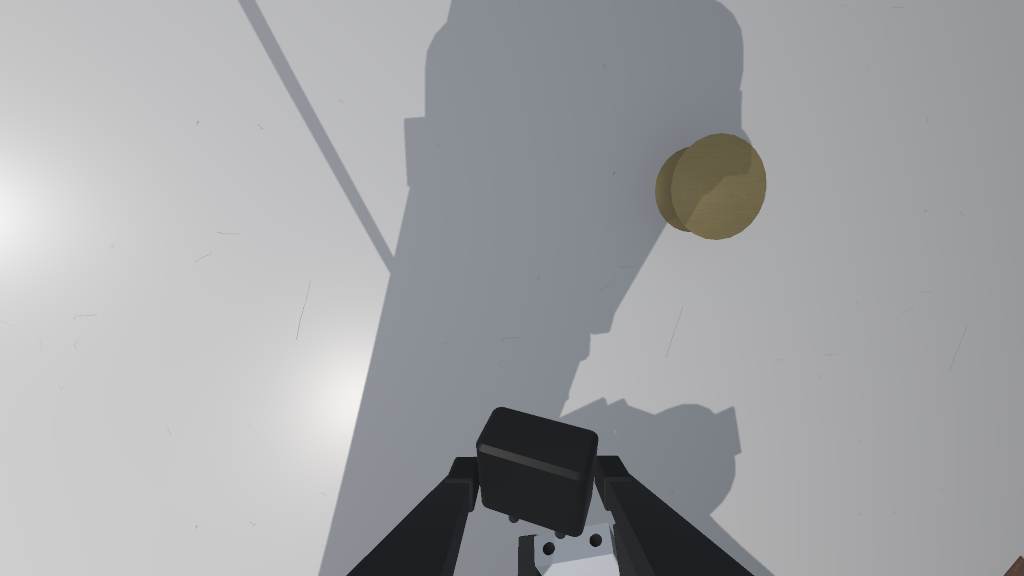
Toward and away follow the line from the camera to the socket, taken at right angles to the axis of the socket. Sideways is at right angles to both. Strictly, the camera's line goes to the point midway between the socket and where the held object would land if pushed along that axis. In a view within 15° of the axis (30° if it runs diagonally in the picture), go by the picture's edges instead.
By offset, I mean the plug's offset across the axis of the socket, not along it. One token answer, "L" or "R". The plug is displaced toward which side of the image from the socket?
L
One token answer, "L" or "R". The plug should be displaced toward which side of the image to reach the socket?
R
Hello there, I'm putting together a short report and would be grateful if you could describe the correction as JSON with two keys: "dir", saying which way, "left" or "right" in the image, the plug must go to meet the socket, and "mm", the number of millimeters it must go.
{"dir": "right", "mm": 8}
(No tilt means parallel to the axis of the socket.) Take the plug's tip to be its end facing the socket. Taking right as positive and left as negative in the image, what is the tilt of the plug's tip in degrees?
-17°
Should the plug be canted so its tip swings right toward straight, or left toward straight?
Right
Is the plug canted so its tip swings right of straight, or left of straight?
Left
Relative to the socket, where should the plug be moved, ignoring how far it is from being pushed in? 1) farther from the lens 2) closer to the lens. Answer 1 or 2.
2
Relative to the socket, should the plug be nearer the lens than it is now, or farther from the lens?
Nearer
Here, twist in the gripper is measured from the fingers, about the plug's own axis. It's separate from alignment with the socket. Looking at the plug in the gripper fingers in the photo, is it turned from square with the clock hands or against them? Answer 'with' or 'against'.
with
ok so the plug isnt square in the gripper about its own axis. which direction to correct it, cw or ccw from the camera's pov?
ccw
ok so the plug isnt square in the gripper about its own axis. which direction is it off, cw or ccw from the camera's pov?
cw
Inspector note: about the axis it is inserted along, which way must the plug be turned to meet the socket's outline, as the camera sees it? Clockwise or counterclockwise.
counterclockwise
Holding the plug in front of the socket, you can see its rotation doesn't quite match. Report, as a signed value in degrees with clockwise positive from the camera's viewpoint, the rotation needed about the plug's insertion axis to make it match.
-20 degrees
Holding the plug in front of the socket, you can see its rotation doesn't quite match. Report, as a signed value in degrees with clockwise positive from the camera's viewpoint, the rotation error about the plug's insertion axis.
+20 degrees
